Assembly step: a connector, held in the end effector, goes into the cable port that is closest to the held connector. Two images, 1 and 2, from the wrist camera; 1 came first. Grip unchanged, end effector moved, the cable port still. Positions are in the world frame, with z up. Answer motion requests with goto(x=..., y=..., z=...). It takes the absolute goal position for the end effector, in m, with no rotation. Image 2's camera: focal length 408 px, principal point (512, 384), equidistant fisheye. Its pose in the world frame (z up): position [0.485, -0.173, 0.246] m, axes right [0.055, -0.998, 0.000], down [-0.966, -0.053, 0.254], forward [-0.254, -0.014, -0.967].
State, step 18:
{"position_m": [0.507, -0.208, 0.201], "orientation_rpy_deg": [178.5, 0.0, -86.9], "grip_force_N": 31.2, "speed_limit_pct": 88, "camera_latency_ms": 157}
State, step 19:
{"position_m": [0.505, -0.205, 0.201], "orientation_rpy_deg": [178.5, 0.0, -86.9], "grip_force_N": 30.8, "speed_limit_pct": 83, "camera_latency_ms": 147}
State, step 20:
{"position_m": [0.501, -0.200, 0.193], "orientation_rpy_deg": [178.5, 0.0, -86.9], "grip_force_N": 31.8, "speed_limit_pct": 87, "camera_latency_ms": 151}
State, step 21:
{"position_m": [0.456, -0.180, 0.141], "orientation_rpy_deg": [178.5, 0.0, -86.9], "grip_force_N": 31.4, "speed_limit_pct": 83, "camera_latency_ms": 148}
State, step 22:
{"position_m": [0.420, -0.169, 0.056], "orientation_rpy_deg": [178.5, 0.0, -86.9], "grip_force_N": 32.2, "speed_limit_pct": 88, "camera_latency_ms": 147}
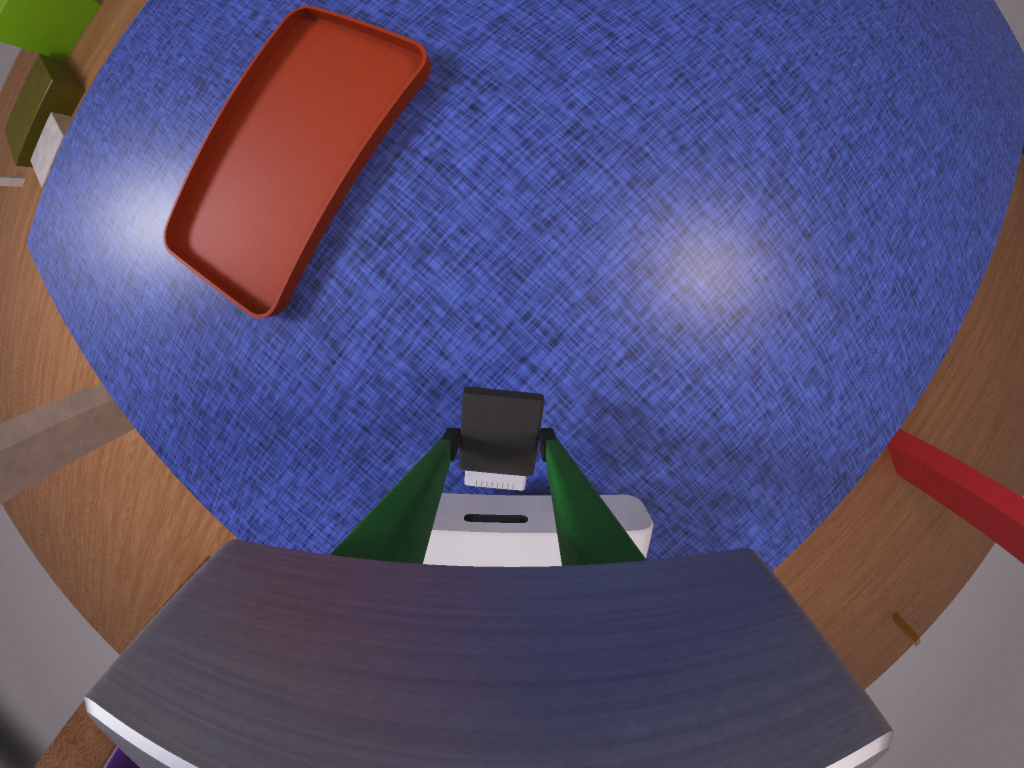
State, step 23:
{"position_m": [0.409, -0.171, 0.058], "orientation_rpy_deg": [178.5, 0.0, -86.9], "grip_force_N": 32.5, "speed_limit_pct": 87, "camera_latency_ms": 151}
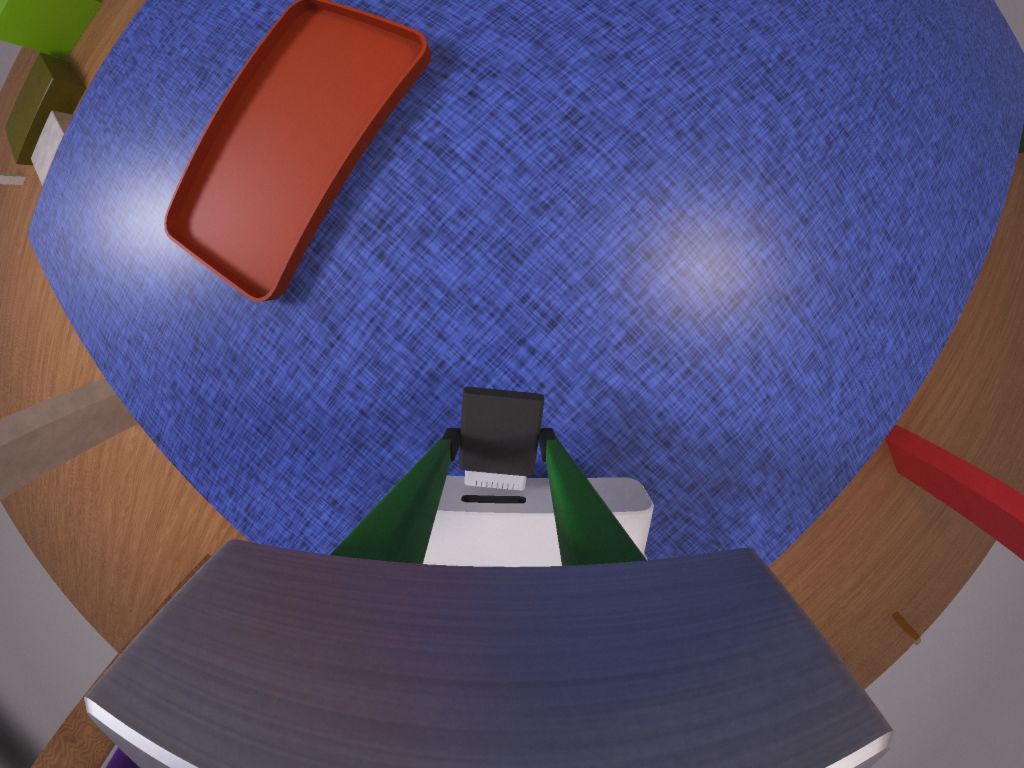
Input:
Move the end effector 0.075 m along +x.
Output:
goto(x=0.484, y=-0.171, z=0.058)
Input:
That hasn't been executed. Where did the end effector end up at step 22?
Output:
[0.420, -0.169, 0.056]
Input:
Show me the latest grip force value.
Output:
32.5 N
